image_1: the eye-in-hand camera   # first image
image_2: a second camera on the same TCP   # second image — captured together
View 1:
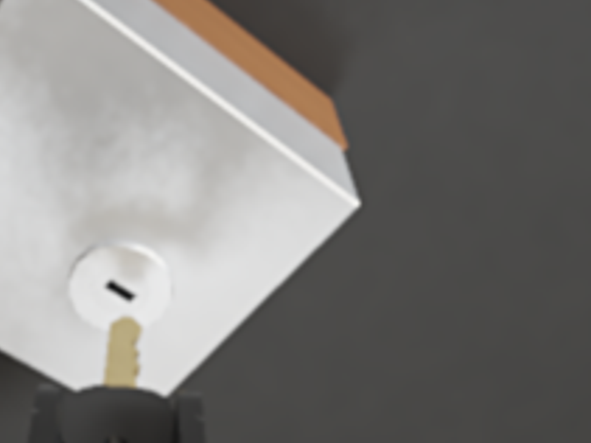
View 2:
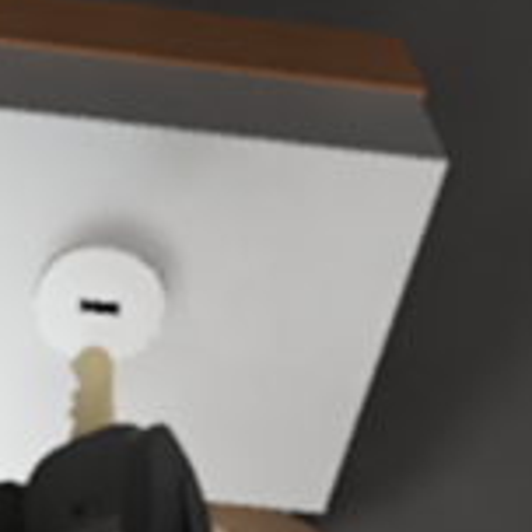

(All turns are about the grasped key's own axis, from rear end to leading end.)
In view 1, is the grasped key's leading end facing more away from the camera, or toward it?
Away
